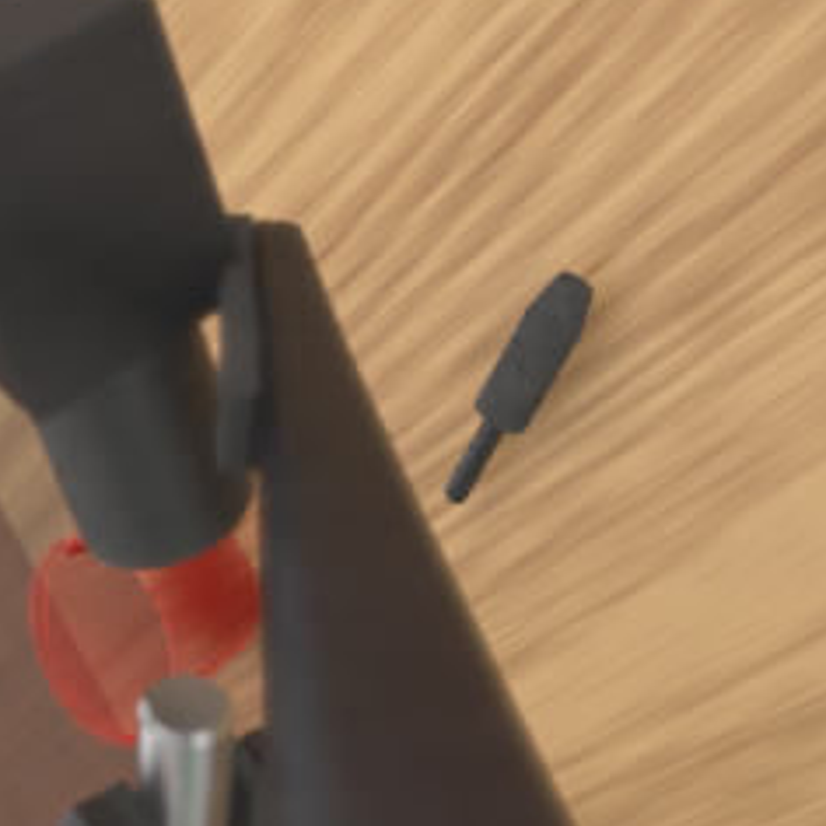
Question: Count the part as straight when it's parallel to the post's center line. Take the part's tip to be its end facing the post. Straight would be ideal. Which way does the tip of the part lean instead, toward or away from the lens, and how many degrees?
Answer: Away from the lens, 4°
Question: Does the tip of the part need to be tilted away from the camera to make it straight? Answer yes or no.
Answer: no
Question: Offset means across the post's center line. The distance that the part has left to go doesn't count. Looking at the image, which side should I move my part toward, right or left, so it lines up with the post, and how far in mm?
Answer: Right, 2 mm
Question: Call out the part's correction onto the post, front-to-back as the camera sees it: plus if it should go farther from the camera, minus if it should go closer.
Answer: -7 mm
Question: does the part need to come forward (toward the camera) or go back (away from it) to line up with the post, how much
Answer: forward, 7 mm
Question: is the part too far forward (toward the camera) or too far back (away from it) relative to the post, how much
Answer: too far back, 7 mm
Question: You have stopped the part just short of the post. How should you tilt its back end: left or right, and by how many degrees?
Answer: Right, 19°
